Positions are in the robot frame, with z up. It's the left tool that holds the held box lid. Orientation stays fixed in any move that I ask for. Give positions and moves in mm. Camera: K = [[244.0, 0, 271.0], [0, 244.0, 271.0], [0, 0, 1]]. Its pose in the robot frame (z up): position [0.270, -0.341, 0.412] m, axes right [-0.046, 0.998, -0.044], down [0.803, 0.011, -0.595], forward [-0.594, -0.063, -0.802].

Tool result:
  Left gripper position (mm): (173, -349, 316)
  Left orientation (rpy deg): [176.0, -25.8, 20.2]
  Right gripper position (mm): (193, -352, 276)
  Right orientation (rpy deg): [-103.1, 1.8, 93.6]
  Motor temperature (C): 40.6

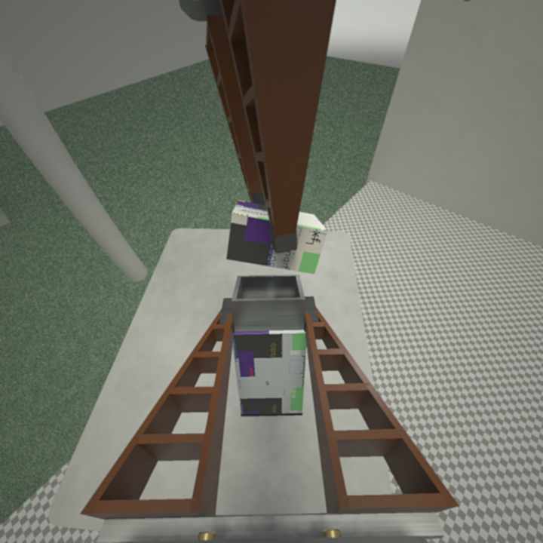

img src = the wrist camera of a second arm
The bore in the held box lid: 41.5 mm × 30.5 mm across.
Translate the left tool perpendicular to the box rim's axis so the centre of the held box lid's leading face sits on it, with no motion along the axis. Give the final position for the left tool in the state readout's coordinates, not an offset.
(175, -350, 317)
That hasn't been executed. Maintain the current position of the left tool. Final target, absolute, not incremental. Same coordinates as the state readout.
(173, -349, 316)
